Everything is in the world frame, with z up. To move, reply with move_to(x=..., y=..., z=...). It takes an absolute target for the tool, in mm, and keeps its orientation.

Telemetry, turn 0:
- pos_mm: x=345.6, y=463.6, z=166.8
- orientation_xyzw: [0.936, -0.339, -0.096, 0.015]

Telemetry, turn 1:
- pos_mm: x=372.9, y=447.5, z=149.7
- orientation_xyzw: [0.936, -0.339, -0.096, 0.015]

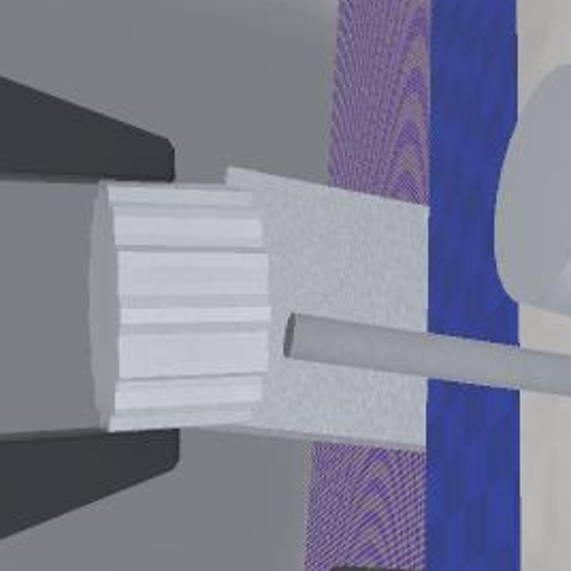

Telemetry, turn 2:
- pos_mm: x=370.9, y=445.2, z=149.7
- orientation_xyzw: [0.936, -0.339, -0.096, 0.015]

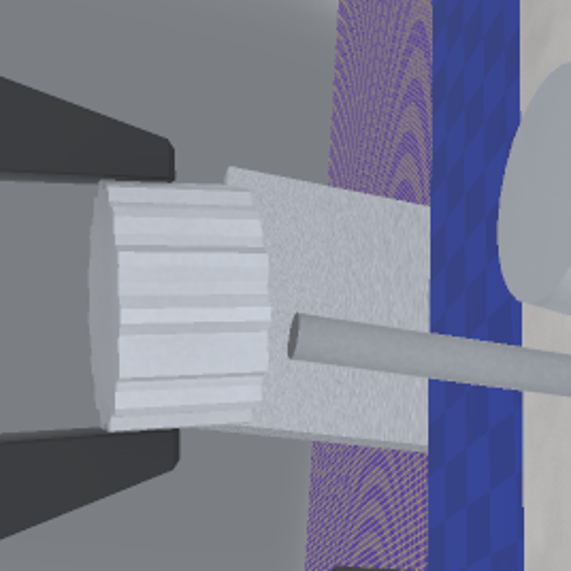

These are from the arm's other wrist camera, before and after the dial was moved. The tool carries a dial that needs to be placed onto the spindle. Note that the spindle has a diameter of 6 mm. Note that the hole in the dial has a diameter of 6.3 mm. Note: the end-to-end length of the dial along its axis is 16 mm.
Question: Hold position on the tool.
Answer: move_to(x=370.9, y=445.2, z=149.7)
